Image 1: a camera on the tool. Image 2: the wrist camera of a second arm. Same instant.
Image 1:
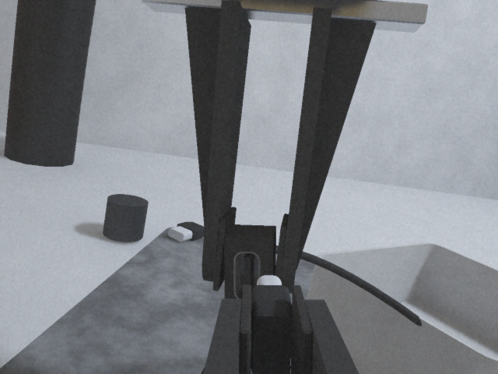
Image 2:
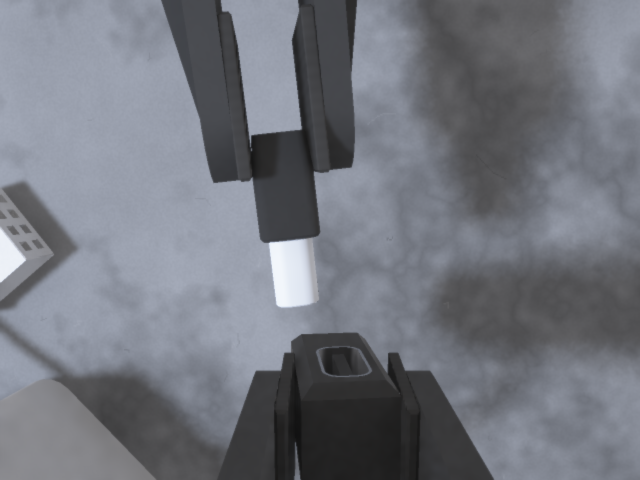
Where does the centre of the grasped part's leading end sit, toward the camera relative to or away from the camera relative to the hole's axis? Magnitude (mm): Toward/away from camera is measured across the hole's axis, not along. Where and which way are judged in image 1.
Away, 0.6 mm
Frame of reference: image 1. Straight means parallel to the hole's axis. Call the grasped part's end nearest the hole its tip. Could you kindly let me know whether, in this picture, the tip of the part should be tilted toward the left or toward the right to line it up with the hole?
The tip should be tilted toward the right.
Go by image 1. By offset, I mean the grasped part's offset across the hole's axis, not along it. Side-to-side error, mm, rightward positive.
8.3 mm
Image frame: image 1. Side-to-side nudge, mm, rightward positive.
-8.3 mm
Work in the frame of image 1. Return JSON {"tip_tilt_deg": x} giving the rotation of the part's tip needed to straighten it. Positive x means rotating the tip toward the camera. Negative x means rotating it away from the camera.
{"tip_tilt_deg": 3}
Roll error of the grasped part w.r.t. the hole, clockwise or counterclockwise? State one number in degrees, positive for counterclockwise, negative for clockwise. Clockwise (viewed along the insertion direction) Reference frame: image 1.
-1
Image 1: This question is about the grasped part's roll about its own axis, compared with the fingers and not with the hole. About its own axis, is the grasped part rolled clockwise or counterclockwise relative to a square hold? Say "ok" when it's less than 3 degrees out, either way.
ok
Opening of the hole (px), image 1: [246, 276]
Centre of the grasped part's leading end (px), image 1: [268, 300]
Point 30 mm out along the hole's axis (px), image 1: [232, 320]
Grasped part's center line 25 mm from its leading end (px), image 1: [271, 342]
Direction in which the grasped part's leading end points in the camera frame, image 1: [0.02, -0.14, 0.99]
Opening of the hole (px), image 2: [342, 360]
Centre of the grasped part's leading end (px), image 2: [296, 295]
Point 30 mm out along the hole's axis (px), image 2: [342, 192]
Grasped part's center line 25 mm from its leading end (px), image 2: [279, 155]
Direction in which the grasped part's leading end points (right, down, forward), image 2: [0.11, 0.98, 0.15]
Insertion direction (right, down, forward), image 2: [0.01, 0.99, 0.11]
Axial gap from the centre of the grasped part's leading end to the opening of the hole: 11.5 mm
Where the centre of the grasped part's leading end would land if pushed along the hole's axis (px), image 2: [297, 357]
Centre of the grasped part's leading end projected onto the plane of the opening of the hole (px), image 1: [271, 285]
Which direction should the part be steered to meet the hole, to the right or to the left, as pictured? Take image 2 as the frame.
It should be steered to the right.
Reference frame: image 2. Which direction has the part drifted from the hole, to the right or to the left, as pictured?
It has drifted to the left.
